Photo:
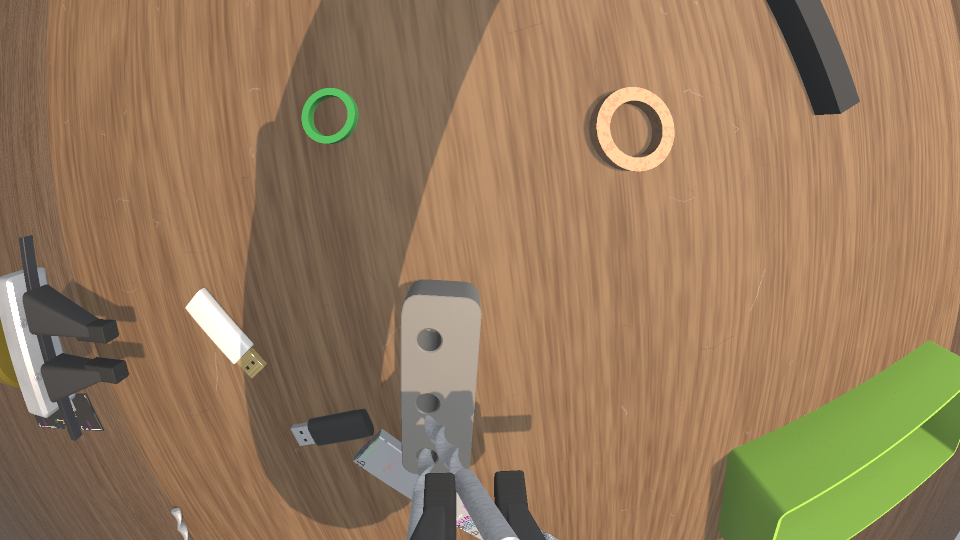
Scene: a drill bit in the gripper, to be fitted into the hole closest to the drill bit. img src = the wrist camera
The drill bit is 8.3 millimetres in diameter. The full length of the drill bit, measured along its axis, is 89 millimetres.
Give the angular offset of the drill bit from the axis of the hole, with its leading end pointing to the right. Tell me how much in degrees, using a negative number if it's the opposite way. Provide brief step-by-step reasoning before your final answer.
Leading end at (431, 422)
50 mm back along its center line: (463, 479)
If it were straight, that would be at (421, 501)
The difference has a component of 38.5 px to the right
At about 2.97 px/mm, that's 38.5 / 2.97 = 13.0 mm
Its tail end leans asin(13.0 / 50) = 15° that way, so its leading end points to the left
Final answer: -15

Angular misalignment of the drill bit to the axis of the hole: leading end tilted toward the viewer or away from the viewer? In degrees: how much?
Away, 13°

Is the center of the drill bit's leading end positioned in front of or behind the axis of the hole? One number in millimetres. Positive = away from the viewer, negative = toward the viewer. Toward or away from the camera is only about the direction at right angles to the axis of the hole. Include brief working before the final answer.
Leading end at (431, 422), hole at (427, 404)
Gap along the axis ≈ 7.2 mm
Pushed straight in, it lands at (432, 413)
Its miss has a component of 8.6 px away from the viewer
Scale that way ≈ 1.83 px/mm
Offset = 8.6 / 1.83 = 4.7 mm
Final answer: 4.7

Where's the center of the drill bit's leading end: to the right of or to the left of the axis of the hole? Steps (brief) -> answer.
Leading end at (431, 422), hole at (427, 404)
Gap along the axis ≈ 7.2 mm
Pushed straight in, it lands at (432, 413)
Its miss has a component of 5.9 px to the right
Scale that way ≈ 2.22 px/mm
Offset = 5.9 / 2.22 = 2.7 mm
Final answer: Right
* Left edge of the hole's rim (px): (416, 402)
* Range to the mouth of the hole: 19.5 cm
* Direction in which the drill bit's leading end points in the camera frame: [-0.31, -0.07, 0.95]
